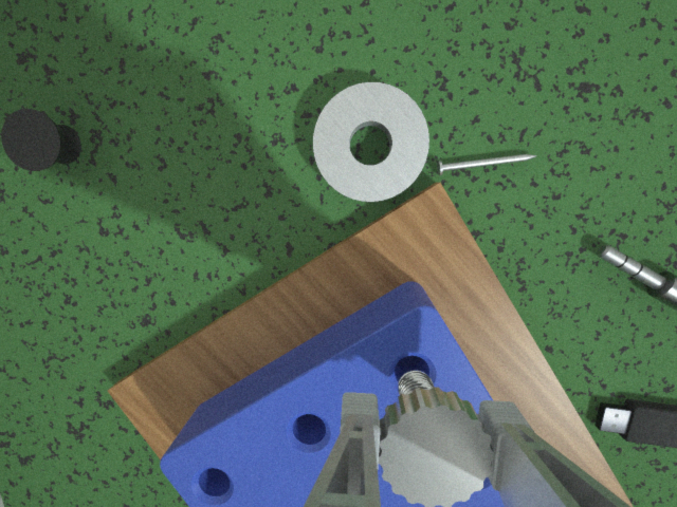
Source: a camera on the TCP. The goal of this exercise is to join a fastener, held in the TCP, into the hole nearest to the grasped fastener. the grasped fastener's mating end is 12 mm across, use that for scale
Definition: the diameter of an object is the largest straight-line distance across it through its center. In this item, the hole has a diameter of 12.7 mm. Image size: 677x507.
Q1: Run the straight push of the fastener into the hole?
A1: Yes. It's lined up and straight, so guide it straight in.
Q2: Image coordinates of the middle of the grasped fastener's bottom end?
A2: (415, 385)
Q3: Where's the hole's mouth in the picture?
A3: (412, 374)
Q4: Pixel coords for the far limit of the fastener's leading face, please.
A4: (419, 400)
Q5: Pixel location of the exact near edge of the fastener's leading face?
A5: (410, 370)
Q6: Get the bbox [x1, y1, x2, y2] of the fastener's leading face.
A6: [397, 369, 432, 401]
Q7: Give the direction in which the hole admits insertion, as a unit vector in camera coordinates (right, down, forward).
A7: [0.05, -0.17, 0.98]
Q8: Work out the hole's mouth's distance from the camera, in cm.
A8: 15.1 cm
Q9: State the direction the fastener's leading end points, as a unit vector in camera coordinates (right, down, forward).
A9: [0.04, -0.18, 0.98]
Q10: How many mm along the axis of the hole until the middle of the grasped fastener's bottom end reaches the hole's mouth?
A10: 8 mm
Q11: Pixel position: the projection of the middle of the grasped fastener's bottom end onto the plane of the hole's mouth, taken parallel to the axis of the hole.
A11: (411, 374)
